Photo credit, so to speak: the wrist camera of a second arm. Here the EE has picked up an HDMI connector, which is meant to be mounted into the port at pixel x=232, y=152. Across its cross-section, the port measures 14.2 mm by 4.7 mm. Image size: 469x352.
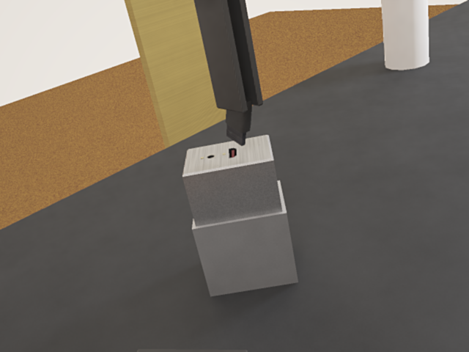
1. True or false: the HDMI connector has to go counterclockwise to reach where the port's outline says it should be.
False.
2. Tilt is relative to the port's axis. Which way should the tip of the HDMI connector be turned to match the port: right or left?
Right
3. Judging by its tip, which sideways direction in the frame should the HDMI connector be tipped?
Right
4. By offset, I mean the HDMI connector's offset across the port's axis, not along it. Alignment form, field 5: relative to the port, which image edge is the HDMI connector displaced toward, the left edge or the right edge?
Right edge
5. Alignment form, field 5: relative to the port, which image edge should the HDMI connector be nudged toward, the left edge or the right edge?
Left edge
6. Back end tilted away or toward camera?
toward
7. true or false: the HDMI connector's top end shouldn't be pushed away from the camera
false
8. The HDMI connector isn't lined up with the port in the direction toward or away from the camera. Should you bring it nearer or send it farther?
Farther
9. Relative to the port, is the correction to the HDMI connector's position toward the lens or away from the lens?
Away from the lens
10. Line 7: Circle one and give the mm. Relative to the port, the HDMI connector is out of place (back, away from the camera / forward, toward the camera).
Forward, toward the camera, 4 mm
